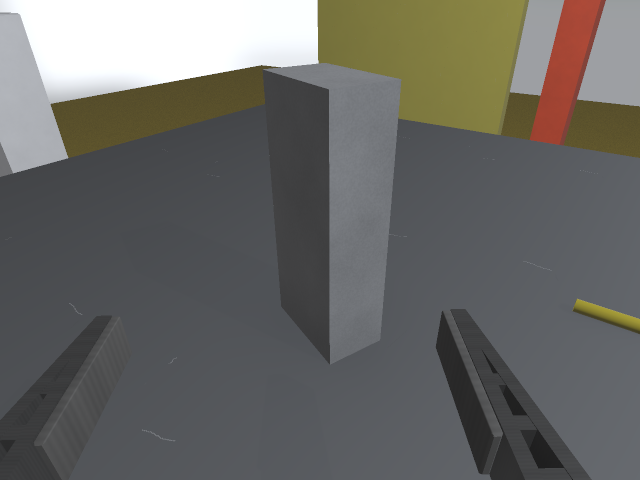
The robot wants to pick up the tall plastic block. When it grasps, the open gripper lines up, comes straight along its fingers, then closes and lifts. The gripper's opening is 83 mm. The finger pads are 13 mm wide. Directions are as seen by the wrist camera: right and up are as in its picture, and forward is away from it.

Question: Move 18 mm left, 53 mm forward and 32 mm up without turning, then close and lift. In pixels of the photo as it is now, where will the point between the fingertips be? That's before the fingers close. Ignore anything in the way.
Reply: (250, 220)

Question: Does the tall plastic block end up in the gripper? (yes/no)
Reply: no

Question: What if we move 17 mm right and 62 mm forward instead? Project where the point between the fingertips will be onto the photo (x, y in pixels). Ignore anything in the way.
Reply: (336, 298)

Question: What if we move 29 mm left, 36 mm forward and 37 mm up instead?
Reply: (209, 204)
